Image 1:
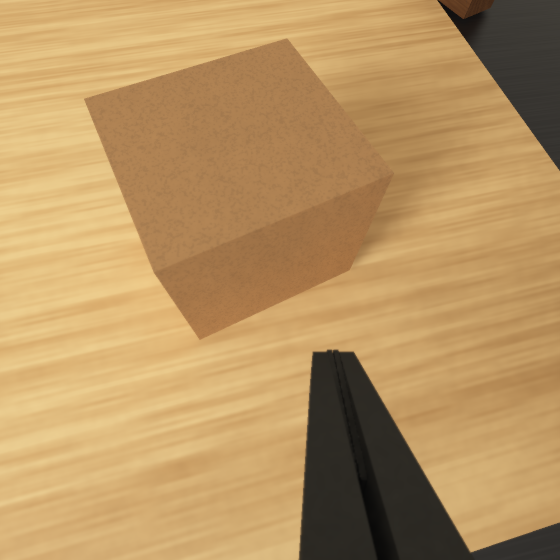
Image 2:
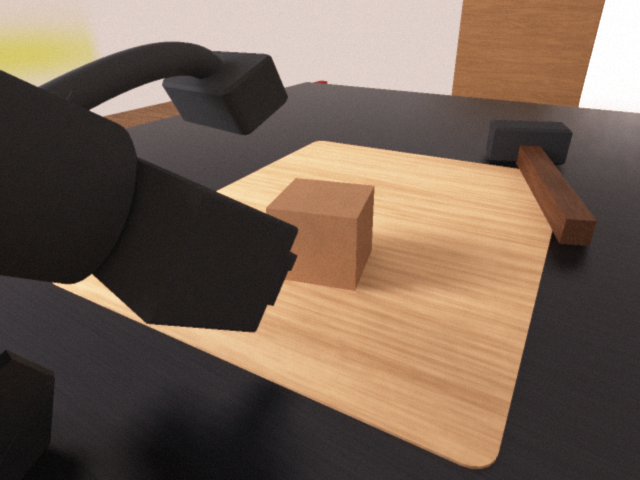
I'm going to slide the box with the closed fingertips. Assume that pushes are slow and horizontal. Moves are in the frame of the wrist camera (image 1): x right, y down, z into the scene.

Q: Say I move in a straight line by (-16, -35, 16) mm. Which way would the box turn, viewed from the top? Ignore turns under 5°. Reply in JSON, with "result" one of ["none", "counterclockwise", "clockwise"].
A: {"result": "none"}
